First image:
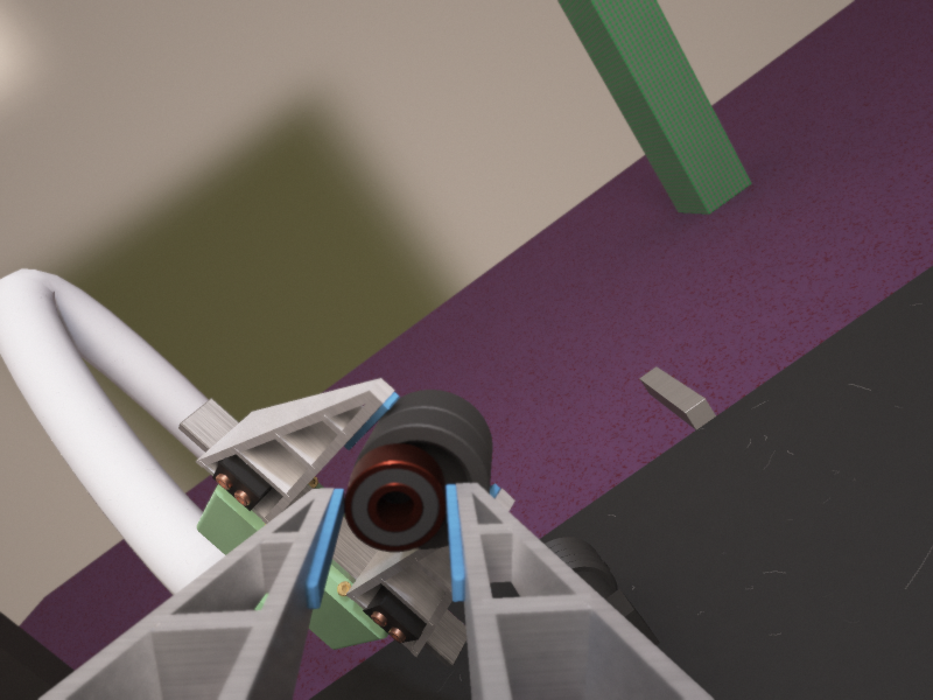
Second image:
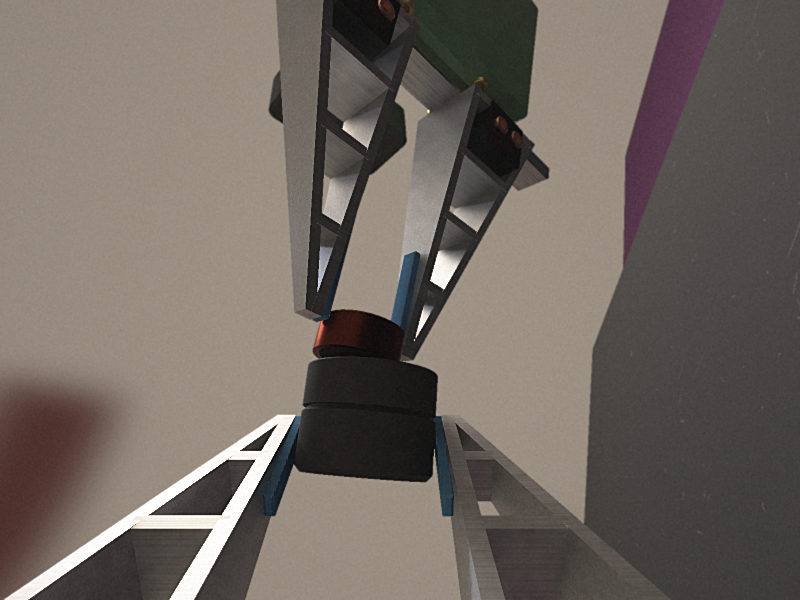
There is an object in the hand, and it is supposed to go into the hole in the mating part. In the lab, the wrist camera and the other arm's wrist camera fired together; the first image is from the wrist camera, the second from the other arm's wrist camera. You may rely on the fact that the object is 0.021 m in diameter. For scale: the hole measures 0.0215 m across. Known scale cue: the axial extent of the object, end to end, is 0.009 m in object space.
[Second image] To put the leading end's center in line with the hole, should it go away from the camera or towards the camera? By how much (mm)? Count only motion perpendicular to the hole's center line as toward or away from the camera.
2 mm away
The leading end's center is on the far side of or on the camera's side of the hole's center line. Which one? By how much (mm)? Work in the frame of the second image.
2 mm to the camera's side
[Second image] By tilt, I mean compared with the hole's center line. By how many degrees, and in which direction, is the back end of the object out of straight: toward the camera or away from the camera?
5°, away from the camera
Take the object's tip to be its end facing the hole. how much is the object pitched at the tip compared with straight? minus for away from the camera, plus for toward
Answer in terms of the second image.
+5°
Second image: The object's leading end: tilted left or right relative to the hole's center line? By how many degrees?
6° left
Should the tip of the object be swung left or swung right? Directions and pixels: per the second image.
It should be swung right.
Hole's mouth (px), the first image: [419, 489]
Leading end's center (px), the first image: [397, 487]
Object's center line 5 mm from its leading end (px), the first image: [396, 499]
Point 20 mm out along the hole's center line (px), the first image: [403, 542]
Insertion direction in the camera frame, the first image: [0.07, -0.26, 0.96]
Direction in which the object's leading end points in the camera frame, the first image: [-0.07, -0.26, 0.96]
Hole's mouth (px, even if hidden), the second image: [373, 370]
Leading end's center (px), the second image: [355, 360]
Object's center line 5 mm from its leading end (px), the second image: [360, 341]
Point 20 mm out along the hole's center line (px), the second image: [381, 292]
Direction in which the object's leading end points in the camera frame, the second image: [-0.18, 0.89, -0.41]
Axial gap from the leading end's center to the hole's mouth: 2 mm
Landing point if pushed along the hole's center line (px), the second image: [354, 367]
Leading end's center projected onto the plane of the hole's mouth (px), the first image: [398, 483]
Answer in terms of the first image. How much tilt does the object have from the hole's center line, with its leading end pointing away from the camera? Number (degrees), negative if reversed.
3
